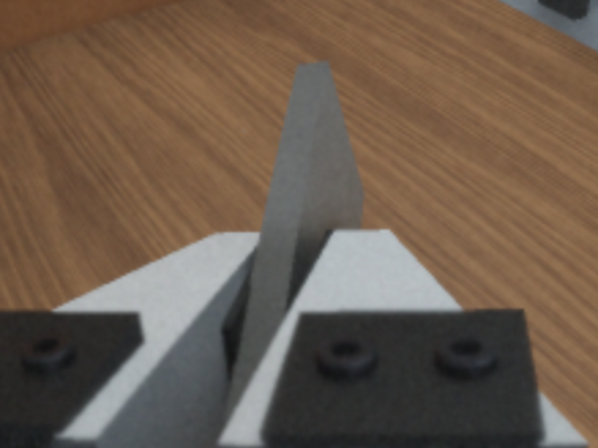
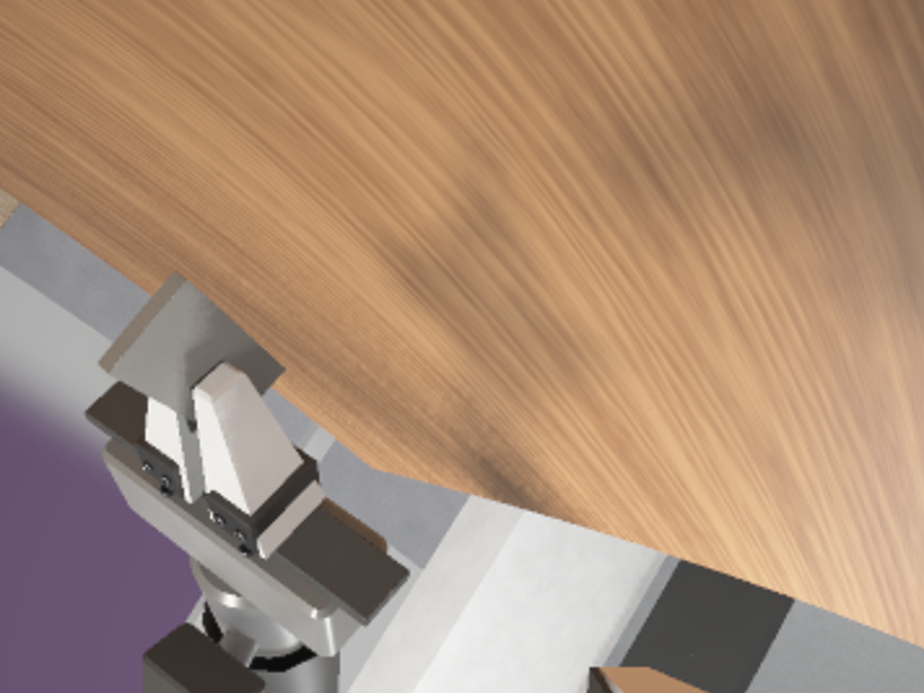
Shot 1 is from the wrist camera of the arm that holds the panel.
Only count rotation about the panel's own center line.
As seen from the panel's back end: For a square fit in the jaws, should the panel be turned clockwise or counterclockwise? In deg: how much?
clockwise, 7°
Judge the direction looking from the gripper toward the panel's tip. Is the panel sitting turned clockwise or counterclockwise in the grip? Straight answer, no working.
counterclockwise
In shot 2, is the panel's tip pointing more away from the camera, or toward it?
toward
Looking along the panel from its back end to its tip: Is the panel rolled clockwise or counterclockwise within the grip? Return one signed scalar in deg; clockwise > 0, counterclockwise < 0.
-7
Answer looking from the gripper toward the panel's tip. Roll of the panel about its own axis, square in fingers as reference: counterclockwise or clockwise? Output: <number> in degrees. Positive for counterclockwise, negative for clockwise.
7
